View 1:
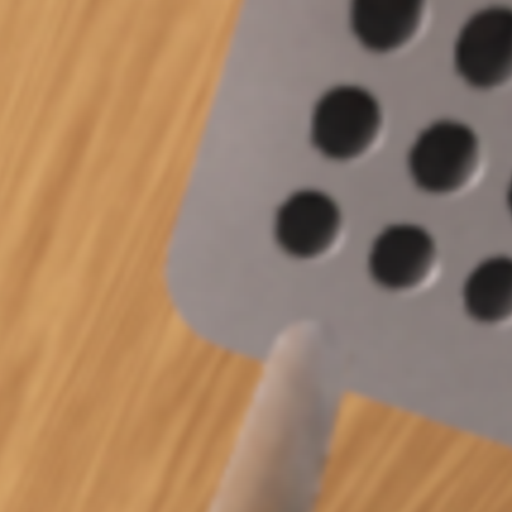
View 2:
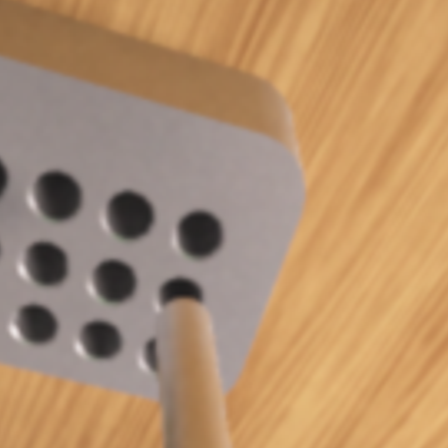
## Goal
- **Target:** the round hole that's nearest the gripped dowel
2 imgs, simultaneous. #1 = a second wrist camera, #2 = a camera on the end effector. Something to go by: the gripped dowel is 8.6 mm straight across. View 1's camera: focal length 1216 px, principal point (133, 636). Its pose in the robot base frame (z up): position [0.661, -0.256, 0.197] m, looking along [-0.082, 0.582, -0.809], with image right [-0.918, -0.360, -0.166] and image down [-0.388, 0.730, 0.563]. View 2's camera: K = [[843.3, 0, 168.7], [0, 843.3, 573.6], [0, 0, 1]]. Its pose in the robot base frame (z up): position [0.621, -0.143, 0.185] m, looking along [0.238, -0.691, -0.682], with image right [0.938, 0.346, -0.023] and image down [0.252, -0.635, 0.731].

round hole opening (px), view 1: (308, 225)
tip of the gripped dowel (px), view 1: (311, 358)
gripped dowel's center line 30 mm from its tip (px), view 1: (271, 484)
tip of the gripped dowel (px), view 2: (182, 324)
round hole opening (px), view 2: (198, 236)
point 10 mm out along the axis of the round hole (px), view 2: (198, 261)
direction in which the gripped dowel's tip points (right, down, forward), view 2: [-0.05, -0.73, 0.69]
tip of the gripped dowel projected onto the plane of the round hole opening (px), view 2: (185, 217)
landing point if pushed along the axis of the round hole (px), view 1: (324, 253)
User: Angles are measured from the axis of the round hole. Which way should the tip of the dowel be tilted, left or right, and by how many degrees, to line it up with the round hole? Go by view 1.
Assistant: Left, 4 degrees
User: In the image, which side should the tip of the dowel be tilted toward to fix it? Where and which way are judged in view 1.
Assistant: Left
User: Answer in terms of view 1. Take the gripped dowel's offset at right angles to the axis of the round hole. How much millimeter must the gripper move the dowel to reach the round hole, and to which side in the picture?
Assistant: 2.7 mm to the left
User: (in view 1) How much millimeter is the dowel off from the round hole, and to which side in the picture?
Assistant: 2.7 mm to the right
